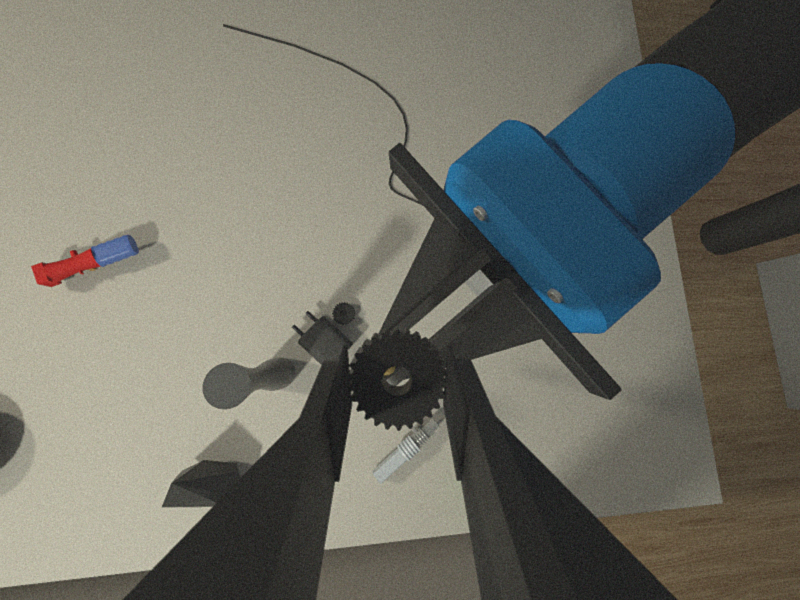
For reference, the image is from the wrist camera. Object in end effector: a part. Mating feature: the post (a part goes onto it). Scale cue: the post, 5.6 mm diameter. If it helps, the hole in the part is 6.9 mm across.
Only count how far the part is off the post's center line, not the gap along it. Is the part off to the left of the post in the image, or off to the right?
It's off to the right.
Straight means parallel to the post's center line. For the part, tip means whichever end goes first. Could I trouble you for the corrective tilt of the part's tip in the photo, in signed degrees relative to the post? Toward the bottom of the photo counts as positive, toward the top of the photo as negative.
+8°
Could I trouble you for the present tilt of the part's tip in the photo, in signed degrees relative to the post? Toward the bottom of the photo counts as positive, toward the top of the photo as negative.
-8°
